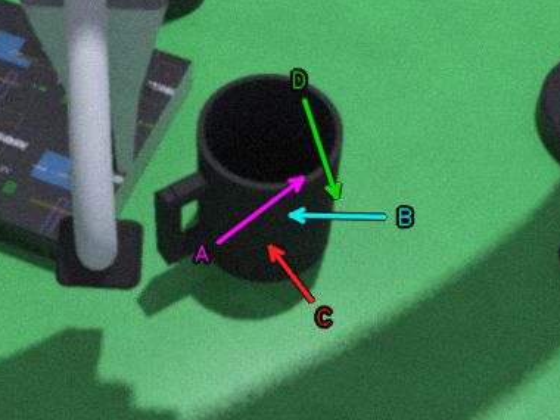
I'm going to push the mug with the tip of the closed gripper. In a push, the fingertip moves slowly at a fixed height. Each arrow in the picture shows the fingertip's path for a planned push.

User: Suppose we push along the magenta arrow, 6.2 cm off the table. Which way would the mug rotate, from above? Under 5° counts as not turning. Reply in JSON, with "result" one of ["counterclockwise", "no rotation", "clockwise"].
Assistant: {"result": "counterclockwise"}
